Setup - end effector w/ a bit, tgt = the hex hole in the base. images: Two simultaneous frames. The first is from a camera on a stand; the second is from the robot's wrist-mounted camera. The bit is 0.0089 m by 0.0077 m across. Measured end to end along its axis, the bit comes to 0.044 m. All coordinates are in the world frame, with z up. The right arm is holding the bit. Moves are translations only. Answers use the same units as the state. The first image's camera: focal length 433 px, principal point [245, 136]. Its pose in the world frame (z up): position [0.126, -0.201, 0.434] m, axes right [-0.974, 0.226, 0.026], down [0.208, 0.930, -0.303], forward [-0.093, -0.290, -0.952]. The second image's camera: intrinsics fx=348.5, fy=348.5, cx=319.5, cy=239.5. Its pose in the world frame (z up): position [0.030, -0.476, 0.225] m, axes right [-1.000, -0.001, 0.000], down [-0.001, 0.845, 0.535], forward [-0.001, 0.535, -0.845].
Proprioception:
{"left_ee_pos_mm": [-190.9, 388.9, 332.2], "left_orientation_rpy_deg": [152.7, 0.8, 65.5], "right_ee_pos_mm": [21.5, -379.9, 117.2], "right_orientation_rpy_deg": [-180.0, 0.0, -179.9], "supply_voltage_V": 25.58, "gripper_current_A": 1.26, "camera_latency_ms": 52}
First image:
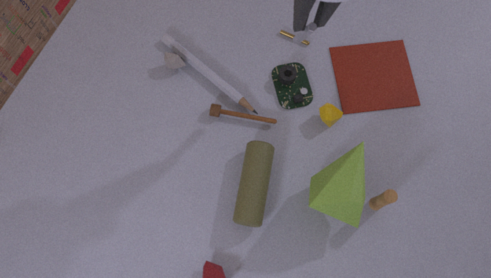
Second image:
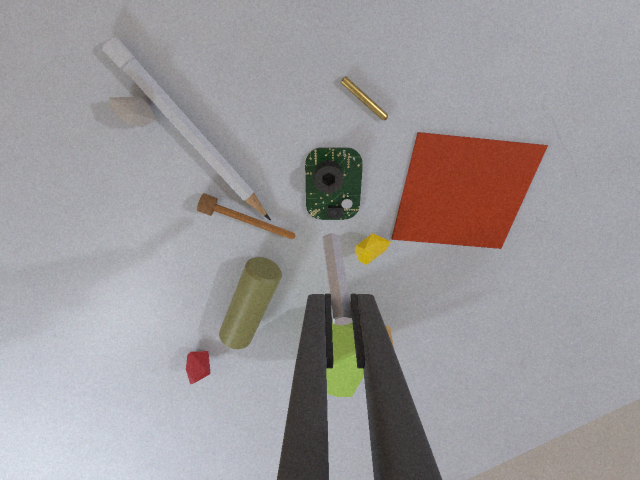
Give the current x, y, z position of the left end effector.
[-190.9, 388.9, 332.2]
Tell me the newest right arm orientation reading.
[-180.0, 0.0, -179.9]
